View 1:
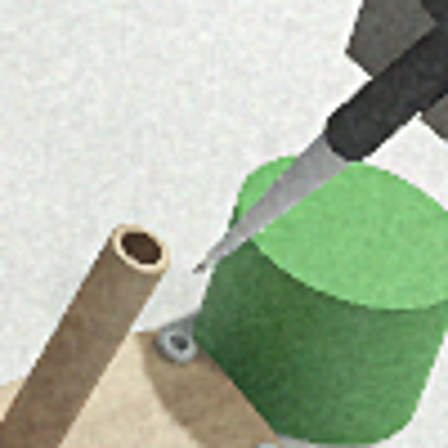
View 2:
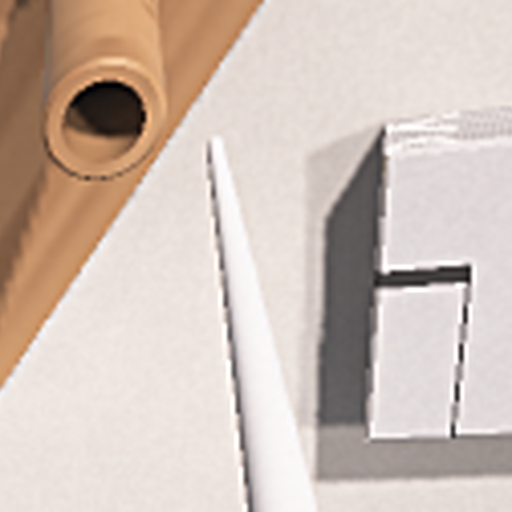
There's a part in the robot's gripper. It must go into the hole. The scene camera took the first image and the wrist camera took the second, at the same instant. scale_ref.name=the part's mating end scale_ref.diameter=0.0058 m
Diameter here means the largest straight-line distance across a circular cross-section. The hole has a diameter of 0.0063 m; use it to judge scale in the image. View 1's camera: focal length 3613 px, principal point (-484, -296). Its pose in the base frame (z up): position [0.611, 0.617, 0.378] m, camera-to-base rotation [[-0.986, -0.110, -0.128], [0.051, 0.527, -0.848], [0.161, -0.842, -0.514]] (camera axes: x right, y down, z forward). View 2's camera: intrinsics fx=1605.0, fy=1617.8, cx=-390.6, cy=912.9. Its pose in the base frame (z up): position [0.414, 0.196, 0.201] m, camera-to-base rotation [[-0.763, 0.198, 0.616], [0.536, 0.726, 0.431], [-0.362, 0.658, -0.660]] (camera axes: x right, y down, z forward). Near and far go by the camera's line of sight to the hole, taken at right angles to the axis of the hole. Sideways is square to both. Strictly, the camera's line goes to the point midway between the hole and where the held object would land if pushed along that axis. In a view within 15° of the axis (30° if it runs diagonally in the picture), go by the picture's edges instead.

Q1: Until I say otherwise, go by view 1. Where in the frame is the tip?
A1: (197, 271)
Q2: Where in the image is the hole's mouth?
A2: (141, 247)
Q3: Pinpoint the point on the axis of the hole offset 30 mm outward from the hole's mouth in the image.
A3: (223, 108)
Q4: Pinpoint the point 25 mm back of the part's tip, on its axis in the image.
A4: (266, 209)
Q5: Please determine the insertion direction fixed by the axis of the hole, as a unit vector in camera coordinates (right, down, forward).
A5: [-0.27, 0.73, 0.63]
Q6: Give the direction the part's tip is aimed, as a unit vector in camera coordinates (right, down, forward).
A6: [-0.22, 0.47, 0.86]
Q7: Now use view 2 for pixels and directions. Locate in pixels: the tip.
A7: (214, 143)
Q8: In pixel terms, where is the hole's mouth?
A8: (103, 122)
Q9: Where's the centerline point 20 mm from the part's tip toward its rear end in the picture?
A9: (251, 348)
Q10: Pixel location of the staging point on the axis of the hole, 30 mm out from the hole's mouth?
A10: (107, 319)
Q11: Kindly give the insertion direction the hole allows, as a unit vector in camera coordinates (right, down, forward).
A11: [0.19, -0.75, 0.64]
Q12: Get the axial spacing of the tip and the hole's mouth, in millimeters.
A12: 2.3 mm
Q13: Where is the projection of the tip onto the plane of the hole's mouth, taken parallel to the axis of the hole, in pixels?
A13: (212, 130)
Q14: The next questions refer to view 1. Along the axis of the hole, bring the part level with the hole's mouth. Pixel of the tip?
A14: (190, 281)
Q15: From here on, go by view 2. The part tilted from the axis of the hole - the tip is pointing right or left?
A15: left
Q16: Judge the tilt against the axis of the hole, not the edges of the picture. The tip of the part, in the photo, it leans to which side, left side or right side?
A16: left
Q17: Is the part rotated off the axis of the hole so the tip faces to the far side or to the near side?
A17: near side
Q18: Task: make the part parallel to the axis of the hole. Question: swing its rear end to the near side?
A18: yes
